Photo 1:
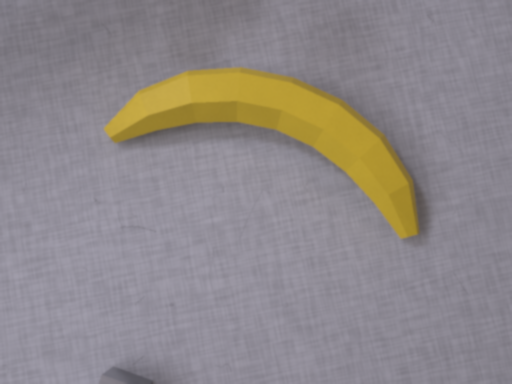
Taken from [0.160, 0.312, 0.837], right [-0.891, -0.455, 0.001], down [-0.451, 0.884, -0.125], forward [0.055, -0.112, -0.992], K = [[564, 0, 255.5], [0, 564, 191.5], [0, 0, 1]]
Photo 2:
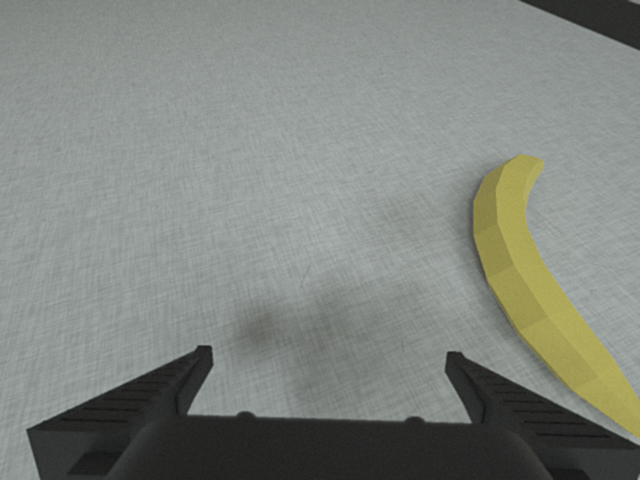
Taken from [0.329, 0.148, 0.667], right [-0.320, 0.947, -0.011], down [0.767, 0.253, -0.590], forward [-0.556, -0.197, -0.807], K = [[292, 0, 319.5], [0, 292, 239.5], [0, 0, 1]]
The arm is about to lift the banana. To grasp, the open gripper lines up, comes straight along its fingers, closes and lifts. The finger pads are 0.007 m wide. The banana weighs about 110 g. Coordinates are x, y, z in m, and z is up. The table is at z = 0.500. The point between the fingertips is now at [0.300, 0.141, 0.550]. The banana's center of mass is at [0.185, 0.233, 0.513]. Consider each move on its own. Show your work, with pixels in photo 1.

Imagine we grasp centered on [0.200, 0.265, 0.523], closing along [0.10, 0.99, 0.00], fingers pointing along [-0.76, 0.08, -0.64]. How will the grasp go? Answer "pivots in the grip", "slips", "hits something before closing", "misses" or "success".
Open fingertips: [185, 222] and [272, 92]
Their height above the table: 0.023 m
Way in: a finger hits the banana at [253, 75].
Answer: hits something before closing

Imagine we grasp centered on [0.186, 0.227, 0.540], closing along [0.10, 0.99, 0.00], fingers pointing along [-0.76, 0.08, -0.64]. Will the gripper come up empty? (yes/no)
Open fingertips: [238, 168] and [327, 35]
Their height above the table: 0.040 m
Way in: clear.
Between the pads: nothing. They close 0.011 m to the side of it.
Answer: yes
